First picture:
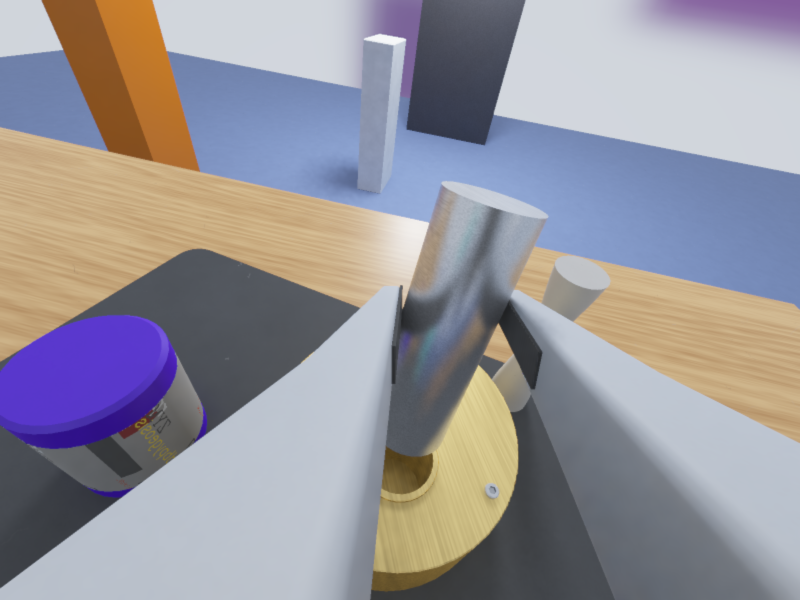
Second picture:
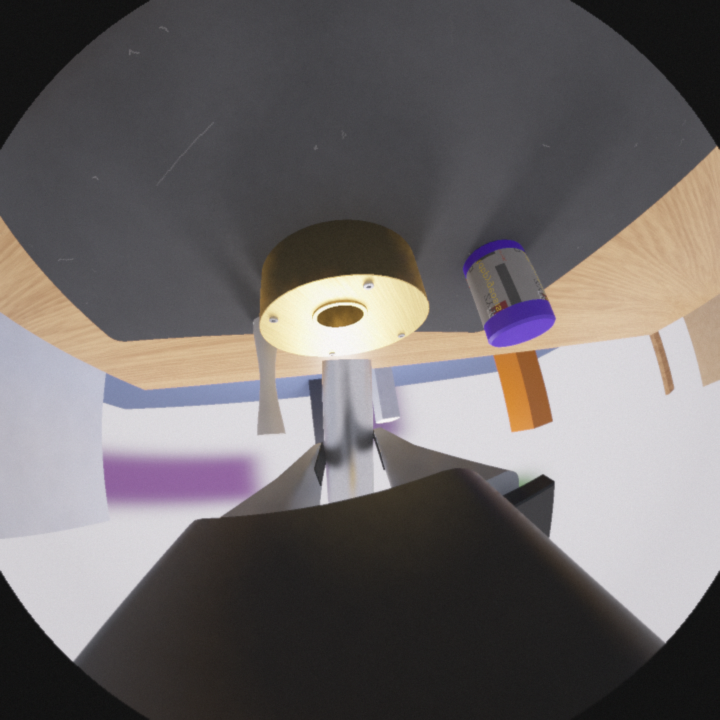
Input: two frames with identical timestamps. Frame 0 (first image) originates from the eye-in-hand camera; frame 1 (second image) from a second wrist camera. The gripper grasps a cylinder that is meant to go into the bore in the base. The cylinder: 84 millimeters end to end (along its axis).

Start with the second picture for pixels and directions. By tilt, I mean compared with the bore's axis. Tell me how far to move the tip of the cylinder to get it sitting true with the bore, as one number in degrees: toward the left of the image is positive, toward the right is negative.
6°
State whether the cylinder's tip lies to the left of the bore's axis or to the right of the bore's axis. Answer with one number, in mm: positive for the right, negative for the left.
0.4
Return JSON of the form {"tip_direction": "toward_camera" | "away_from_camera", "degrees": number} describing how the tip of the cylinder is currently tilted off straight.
{"tip_direction": "toward_camera", "degrees": 15}
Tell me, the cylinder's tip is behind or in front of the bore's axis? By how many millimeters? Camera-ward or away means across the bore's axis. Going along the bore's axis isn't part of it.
1.1 mm behind
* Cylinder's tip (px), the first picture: [407, 422]
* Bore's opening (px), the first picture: [399, 456]
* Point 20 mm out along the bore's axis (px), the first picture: [405, 434]
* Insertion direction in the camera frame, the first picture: [-0.12, 0.73, 0.67]
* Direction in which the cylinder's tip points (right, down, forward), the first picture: [-0.25, 0.85, 0.46]
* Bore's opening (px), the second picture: [340, 317]
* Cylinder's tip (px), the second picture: [346, 360]
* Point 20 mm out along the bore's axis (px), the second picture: [344, 347]
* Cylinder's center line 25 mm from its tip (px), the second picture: [347, 404]
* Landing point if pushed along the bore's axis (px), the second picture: [341, 317]
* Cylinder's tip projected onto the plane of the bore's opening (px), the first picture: [398, 453]
